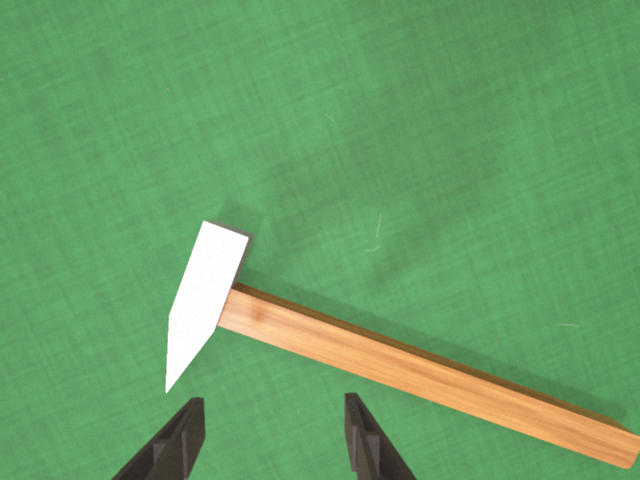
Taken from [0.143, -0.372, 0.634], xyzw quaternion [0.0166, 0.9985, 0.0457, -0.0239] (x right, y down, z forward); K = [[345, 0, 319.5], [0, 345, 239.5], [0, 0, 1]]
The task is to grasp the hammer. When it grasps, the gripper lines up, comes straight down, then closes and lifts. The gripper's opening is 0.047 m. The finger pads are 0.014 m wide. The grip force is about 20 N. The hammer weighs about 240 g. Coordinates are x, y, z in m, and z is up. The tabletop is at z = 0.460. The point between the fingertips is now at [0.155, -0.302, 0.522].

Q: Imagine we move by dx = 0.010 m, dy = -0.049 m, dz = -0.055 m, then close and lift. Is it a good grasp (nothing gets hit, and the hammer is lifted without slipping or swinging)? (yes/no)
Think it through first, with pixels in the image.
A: Open fingertips: [210, 252] and [307, 251]
Their height above the table: 0.007 m
Way in: a finger hits the hammer at [201, 271].
Answer: no
